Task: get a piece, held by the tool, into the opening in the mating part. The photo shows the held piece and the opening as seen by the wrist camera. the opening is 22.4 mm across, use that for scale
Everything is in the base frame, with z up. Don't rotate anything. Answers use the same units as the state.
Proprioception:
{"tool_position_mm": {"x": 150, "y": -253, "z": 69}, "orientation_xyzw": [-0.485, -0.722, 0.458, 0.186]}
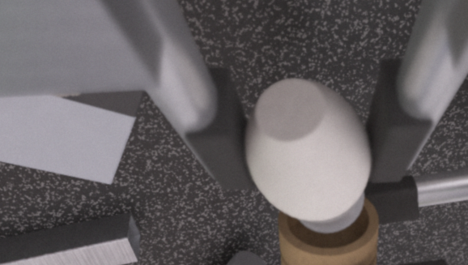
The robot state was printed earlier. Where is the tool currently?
{"x": 150, "y": -253, "z": 69}
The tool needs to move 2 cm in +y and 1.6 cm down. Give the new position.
{"x": 150, "y": -233, "z": 53}
